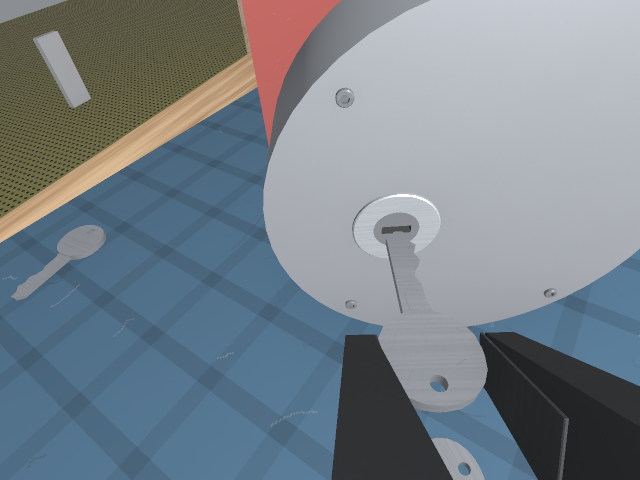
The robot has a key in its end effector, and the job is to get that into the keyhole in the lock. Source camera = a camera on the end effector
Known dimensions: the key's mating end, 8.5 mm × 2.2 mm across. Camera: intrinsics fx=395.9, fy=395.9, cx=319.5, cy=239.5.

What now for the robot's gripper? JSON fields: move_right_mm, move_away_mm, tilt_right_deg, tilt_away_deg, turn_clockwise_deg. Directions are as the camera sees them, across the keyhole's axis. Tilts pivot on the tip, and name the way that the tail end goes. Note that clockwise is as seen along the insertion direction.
{"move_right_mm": -0.2, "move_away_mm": 0.0, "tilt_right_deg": -1, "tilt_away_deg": 2, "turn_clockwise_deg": -4}
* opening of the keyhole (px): [396, 229]
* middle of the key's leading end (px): [398, 234]
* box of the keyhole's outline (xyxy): [381, 225, 411, 234]
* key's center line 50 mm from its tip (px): [437, 385]
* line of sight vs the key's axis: 44°
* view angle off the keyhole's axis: 45°
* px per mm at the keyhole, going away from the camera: 2.2
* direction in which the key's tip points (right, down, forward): [-0.03, -0.68, 0.73]
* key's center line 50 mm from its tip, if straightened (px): [432, 389]
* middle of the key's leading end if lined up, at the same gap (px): [397, 234]
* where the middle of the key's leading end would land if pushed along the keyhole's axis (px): [396, 229]
